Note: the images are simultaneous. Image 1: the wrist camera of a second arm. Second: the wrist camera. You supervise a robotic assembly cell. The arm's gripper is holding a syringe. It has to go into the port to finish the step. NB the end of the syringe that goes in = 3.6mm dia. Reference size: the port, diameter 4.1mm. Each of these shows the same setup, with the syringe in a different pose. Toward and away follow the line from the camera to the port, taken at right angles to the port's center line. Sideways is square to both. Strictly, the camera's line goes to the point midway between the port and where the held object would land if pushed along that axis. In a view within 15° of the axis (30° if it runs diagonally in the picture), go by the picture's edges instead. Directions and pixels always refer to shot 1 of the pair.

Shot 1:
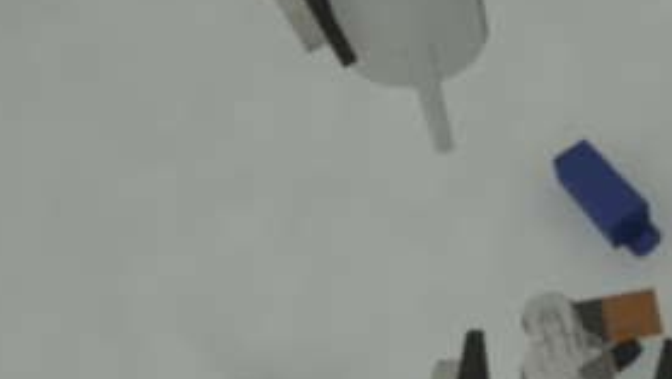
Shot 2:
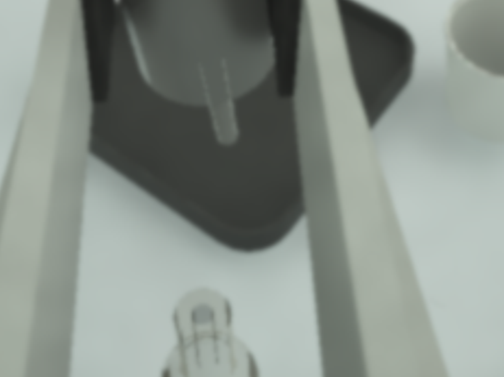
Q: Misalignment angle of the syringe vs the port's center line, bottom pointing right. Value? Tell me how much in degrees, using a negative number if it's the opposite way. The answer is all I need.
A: -4

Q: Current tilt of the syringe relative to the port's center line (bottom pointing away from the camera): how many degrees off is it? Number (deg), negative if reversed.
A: -4

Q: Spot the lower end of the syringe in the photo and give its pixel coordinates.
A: [444, 146]

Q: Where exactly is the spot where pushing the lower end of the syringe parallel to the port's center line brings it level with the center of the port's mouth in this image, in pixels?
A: [512, 322]

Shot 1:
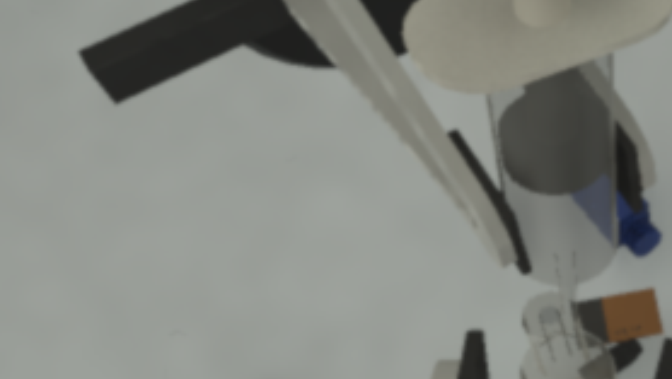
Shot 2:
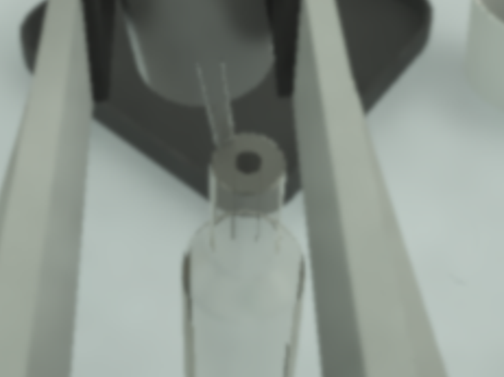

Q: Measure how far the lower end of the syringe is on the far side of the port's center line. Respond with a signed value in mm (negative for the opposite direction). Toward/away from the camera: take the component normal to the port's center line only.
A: -1.7

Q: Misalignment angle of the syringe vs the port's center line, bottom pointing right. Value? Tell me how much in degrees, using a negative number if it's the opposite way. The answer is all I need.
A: -6

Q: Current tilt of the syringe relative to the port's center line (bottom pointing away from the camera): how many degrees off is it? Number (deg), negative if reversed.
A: -6

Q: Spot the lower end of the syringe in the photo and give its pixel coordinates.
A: [570, 312]

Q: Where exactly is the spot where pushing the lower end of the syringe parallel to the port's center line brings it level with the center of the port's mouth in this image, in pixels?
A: [571, 316]

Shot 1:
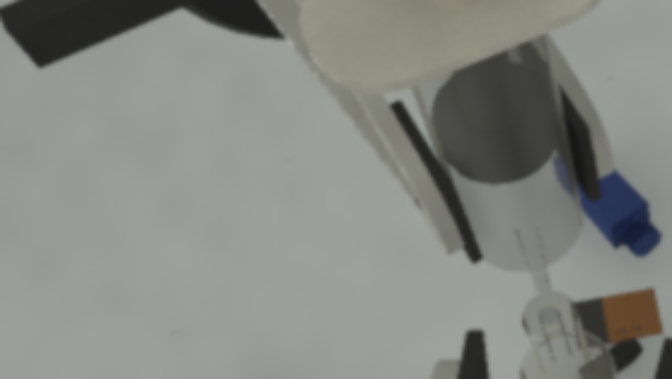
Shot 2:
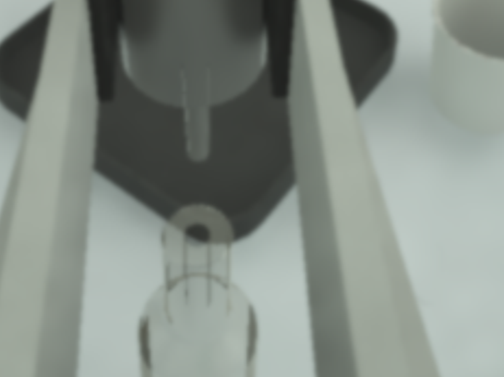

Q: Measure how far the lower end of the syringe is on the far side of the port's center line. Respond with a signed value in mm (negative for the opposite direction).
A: -2.8

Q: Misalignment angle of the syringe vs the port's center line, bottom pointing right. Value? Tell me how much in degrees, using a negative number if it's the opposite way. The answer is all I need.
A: -1

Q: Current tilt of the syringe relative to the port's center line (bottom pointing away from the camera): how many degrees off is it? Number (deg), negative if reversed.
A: -1

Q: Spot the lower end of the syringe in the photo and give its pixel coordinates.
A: [542, 287]

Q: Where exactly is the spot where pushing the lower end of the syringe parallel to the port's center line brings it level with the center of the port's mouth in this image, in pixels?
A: [555, 326]

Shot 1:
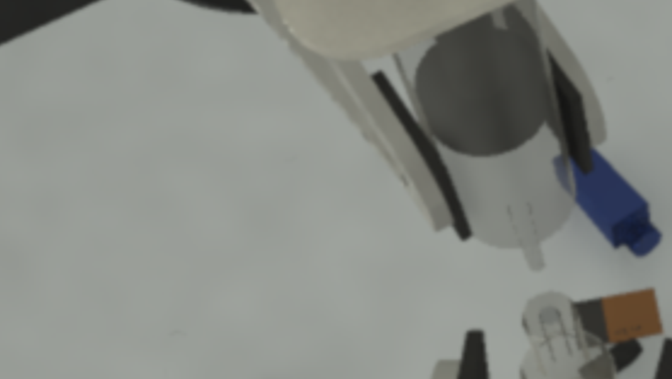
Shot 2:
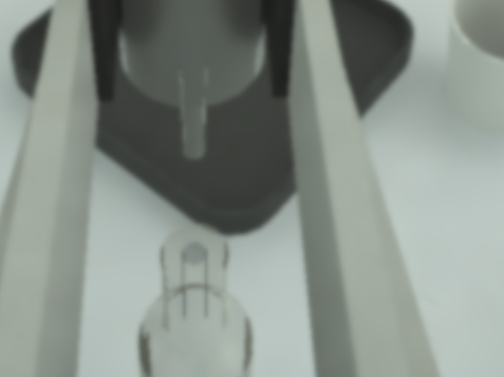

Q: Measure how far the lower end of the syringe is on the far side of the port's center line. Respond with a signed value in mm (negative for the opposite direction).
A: -2.3

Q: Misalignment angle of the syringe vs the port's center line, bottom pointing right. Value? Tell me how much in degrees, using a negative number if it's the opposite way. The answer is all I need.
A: 0

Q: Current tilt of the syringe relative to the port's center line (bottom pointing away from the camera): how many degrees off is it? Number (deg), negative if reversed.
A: 0

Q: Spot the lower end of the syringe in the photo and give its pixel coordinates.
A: [536, 264]

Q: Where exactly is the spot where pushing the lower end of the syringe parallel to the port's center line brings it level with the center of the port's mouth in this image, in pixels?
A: [554, 324]

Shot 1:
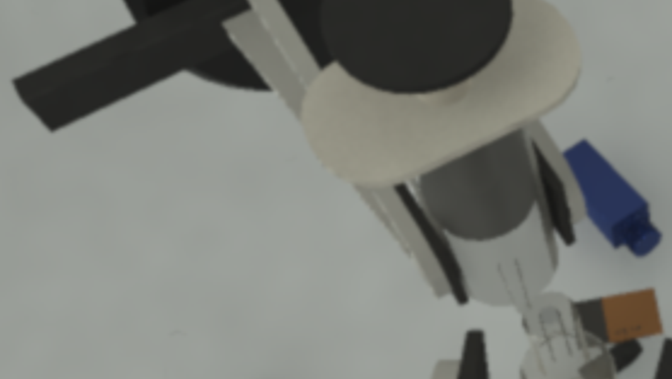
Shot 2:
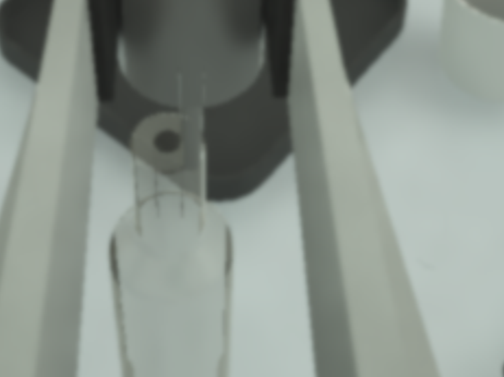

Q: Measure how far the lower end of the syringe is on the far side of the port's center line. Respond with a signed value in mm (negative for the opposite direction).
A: 3.2

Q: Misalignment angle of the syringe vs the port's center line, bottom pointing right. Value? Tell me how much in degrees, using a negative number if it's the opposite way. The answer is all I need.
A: 0

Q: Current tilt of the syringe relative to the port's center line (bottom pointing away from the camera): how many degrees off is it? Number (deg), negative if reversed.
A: 3

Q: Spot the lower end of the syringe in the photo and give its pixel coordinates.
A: [523, 308]

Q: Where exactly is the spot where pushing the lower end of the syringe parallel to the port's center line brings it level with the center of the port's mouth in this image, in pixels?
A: [523, 308]

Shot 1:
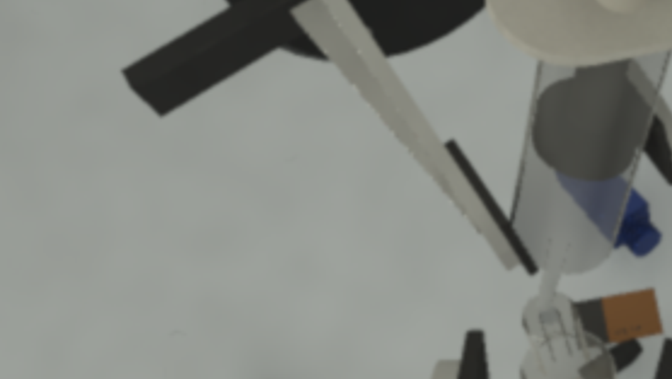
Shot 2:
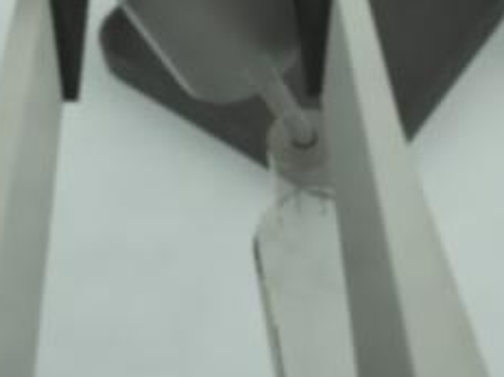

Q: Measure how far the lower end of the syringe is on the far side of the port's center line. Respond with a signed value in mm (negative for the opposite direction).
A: 1.3

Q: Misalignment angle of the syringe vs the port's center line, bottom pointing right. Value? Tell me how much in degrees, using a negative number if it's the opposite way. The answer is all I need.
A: -18

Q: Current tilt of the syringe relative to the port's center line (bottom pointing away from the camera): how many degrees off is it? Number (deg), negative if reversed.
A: -5

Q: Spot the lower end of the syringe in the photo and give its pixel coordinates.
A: [544, 305]

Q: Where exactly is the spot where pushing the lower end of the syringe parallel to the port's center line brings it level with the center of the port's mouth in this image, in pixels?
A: [545, 310]
